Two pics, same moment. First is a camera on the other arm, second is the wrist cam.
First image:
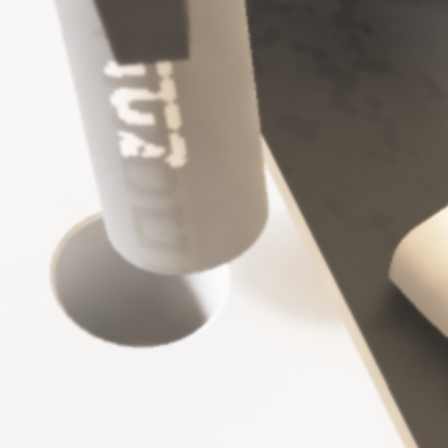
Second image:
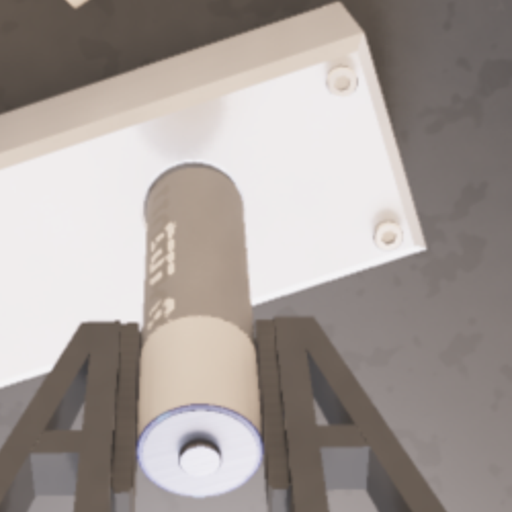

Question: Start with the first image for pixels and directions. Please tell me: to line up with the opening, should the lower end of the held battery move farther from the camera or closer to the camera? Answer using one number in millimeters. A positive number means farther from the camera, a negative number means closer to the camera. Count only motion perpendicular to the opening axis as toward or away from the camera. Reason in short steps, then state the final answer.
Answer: The first image: leading end at (187,214), opening at (139,274)
The second image: leading end at (195,207), opening at (192,208)
Let g be the gap along the axis, d the offset away from the first image's camera, and s the offset to the right in the first image
s ≈ 3.6 mm
In the first image it looks 5.4 mm out along the axis: 0.62 g + 0.79 d - 0.02 s = 5.4
In the second image it looks 0.4 mm across the axis (right is positive): -0.97 d + 0.22 s = 0.4
Solving: g = 8.3 mm, d = 0.4 mm
Final answer: -0.4

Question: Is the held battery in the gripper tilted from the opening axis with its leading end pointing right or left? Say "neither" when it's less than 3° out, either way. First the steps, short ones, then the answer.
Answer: Leading end at (187,214)
10 mm back along its center line: (172,132)
If it were straight, that would be at (197,135)
The difference has a component of 24.8 px left
At about 12.18 px/mm, that's 24.8 / 12.18 = 2.0 mm
Its rear end leans asin(2.0 / 10) = 12° that way, so its leading end points right
Final answer: right

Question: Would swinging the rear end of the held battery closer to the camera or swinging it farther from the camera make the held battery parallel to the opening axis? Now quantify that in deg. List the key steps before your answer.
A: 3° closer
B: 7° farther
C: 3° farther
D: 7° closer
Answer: If it were straight, the held battery would be seen about 40° from end-on
It's seen about 43° from end-on
Its rear end leans 43 - 40 = 3° farther from the camera, so its leading end points closer to the camera
Final answer: A
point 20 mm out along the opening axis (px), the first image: (154,121)
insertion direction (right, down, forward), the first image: [-0.08, 0.71, 0.70]
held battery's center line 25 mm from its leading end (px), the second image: (197,314)
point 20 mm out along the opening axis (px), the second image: (201,262)
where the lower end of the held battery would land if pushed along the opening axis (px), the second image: (192,186)
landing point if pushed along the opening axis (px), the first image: (180,274)

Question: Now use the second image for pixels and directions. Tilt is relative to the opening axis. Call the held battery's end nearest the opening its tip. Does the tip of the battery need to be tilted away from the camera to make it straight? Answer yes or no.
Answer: yes

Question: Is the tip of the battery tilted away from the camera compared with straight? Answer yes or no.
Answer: no
